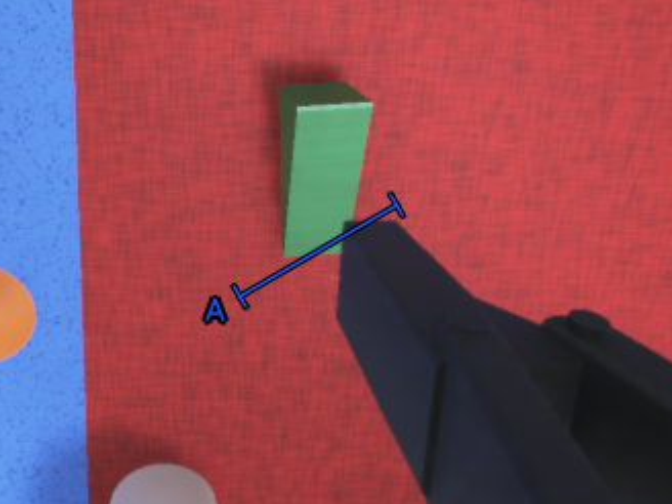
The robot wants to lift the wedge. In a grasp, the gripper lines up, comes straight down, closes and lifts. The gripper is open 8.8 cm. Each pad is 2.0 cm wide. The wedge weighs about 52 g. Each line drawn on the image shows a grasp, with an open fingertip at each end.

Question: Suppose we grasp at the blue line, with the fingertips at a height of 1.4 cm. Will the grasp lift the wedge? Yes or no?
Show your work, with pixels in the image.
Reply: Open fingertips: [239, 296] and [396, 205]
Way in: clear.
The fingers overlap it by 0.1 cm from their tips.
They only catch its edge, so the first finger pushes it aside.
Answer: No
